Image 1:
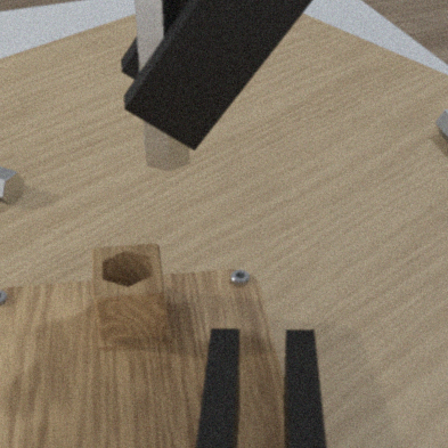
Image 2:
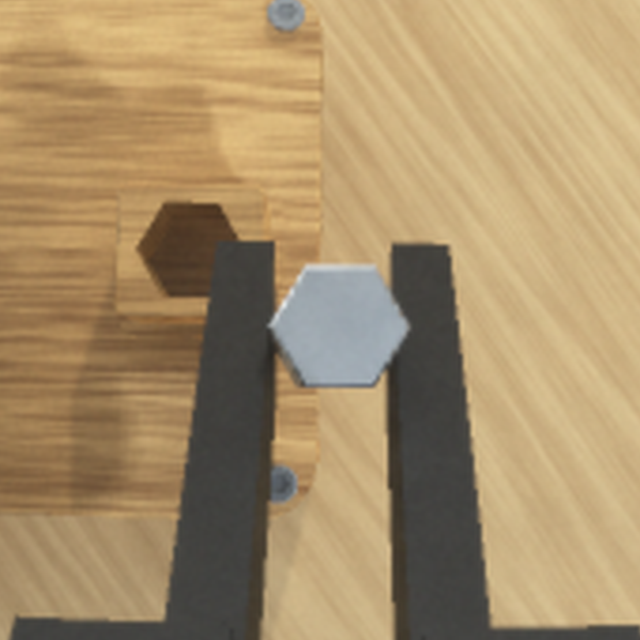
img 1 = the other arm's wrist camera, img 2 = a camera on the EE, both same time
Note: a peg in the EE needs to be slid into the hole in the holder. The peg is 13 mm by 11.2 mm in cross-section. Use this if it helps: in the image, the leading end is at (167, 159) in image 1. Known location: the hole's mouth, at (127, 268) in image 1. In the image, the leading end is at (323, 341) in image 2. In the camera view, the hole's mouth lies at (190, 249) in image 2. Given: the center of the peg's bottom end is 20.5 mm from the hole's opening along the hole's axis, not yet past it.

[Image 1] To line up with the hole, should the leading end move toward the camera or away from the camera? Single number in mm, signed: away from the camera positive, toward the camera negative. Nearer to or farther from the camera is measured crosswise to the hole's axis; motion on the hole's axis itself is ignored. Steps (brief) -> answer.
Leading end at (167, 159), hole at (127, 268)
Gap along the axis ≈ 20.5 mm
Pushed straight in, it lands at (171, 222)
Its miss has a component of 42.5 px away from the camera
Scale that way ≈ 2.29 px/mm
Offset = 42.5 / 2.29 = 18.6 mm
Answer: -18.6
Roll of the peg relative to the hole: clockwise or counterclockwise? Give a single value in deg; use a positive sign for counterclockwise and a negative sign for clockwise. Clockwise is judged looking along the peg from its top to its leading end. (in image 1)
0
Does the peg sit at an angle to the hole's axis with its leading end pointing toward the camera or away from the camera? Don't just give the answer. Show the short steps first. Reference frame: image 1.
If it were straight, the peg would be seen about 58° from end-on
It's seen about 60° from end-on
Its top leans 60 - 58 = 2° away from the camera, so its leading end points toward the camera
Answer: toward
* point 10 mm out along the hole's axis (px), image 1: (123, 238)
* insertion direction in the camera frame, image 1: [-0.02, 0.70, 0.72]
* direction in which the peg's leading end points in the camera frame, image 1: [-0.03, 0.72, 0.69]
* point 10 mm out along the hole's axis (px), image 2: (182, 241)
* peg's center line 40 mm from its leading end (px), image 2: (338, 328)
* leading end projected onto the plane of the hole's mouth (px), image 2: (324, 348)
